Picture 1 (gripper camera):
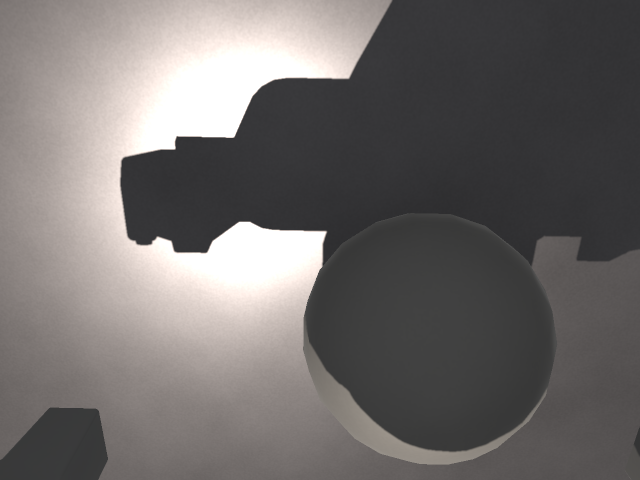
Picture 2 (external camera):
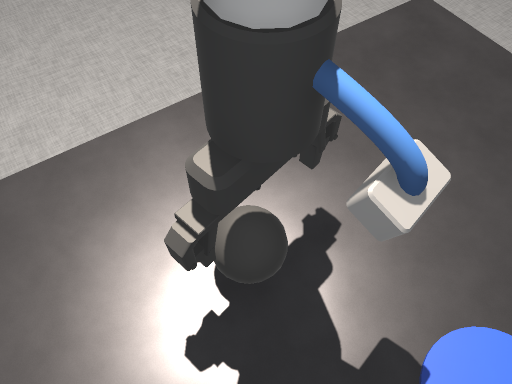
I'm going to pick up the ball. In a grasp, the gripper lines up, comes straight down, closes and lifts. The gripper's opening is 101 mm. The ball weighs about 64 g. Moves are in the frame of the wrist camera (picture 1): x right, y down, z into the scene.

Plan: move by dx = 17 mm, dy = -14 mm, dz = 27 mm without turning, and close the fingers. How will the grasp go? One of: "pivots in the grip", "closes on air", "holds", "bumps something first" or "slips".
holds
